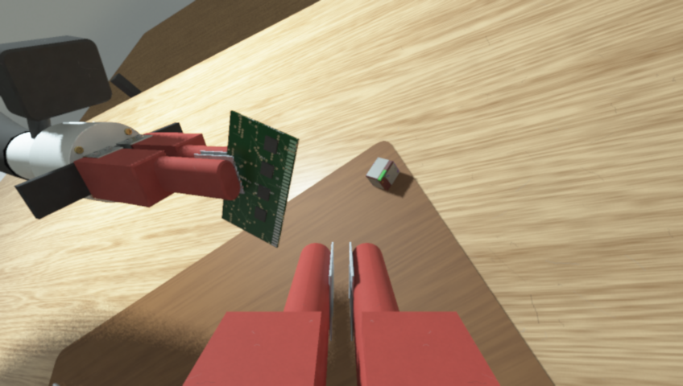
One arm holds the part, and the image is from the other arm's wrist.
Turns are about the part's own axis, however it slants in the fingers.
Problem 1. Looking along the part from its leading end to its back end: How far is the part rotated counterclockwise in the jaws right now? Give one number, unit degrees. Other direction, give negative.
-7.1
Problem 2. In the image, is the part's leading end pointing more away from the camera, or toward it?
toward
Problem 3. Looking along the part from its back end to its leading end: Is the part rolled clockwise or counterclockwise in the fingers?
counterclockwise
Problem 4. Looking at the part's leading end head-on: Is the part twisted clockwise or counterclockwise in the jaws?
clockwise
